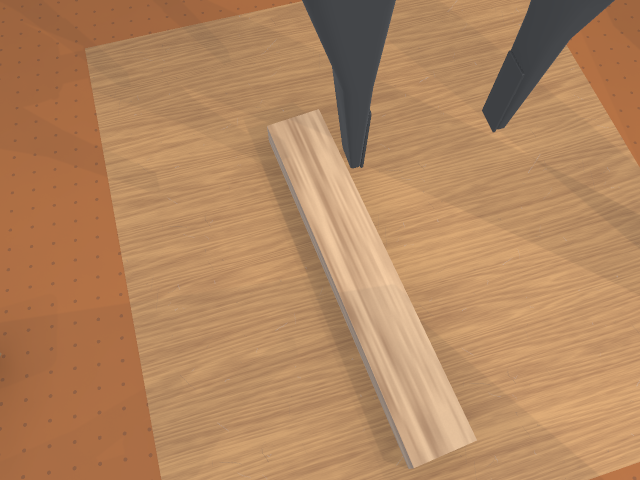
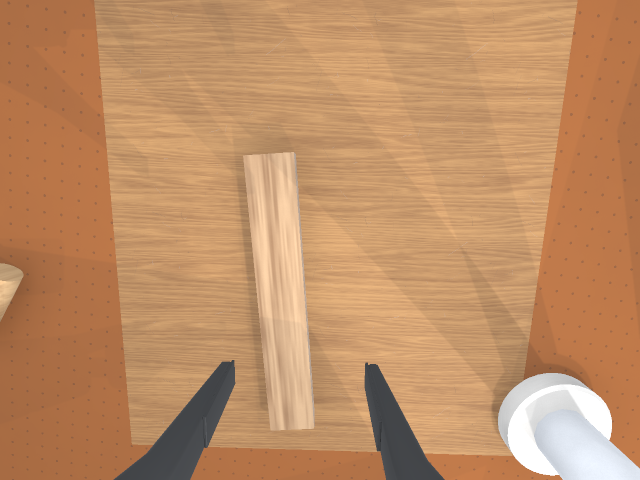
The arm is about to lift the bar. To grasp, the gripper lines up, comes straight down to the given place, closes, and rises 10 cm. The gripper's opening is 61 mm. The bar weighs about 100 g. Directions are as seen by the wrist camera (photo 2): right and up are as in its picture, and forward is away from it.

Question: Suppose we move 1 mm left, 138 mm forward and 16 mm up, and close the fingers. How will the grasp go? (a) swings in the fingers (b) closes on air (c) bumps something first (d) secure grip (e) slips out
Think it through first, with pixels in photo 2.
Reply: Open fingertips: (273, 292) and (342, 293)
Their height above the table: -3 mm
Way in: a finger hits the bar at (269, 307).
Answer: c

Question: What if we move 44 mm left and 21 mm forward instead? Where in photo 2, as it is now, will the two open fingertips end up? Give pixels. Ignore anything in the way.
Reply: (162, 356) and (276, 358)
